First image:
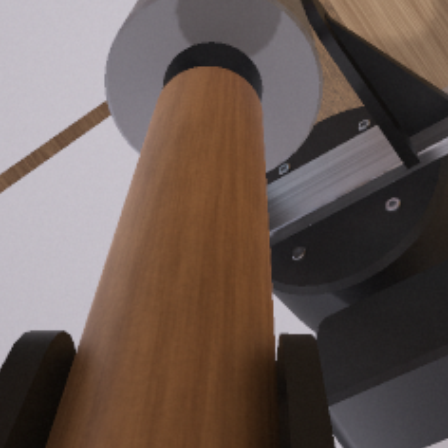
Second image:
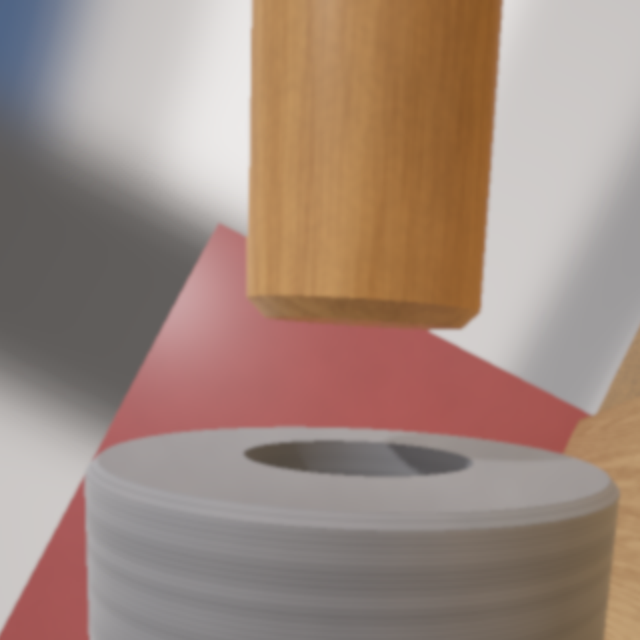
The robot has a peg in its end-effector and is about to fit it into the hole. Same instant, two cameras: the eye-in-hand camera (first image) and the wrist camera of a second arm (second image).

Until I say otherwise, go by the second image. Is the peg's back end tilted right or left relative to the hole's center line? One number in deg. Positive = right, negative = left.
0

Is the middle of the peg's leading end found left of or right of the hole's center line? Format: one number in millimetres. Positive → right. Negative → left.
0
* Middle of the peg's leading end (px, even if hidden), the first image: [209, 113]
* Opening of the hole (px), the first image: [212, 89]
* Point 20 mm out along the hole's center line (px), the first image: [207, 125]
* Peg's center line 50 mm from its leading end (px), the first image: [192, 248]
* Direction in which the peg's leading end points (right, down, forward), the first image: [-0.02, -0.38, 0.93]
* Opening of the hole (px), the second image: [359, 455]
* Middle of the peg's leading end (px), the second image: [364, 323]
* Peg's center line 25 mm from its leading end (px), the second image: [376, 55]
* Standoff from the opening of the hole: 14 mm
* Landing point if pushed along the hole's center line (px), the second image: [359, 455]
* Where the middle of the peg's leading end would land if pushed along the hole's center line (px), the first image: [212, 90]

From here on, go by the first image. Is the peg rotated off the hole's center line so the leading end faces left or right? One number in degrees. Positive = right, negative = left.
0
